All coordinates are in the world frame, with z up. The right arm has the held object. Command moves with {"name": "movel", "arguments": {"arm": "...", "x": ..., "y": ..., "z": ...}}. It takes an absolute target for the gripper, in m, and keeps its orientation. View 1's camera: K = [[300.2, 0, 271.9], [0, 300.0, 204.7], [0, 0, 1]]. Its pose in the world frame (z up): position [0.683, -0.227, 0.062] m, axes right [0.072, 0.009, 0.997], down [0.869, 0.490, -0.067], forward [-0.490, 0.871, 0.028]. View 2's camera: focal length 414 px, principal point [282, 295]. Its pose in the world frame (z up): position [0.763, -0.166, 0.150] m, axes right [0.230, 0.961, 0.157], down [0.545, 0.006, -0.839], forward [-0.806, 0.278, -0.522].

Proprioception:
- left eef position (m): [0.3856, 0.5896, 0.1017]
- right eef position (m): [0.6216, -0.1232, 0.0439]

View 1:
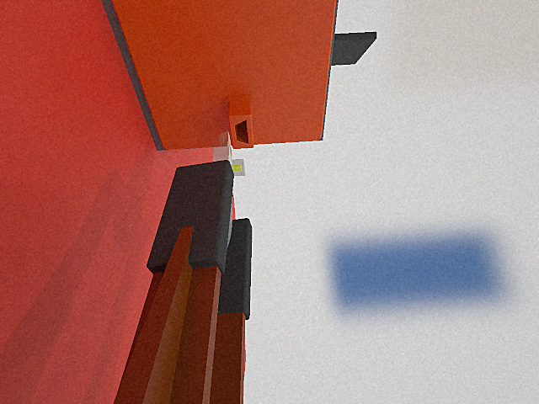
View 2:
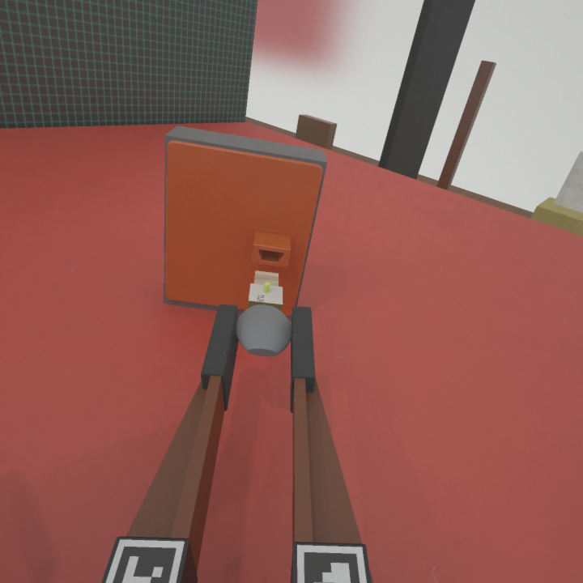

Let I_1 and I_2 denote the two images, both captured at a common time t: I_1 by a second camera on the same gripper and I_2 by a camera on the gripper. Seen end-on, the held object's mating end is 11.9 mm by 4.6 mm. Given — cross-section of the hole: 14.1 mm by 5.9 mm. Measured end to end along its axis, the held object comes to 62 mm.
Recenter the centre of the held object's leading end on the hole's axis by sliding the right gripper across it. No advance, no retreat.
{"name": "movel", "arguments": {"arm": "right", "x": 0.6218, "y": -0.1224, "z": 0.0515}}
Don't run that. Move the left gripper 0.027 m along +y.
{"name": "movel", "arguments": {"arm": "left", "x": 0.3856, "y": 0.6166, "z": 0.1017}}
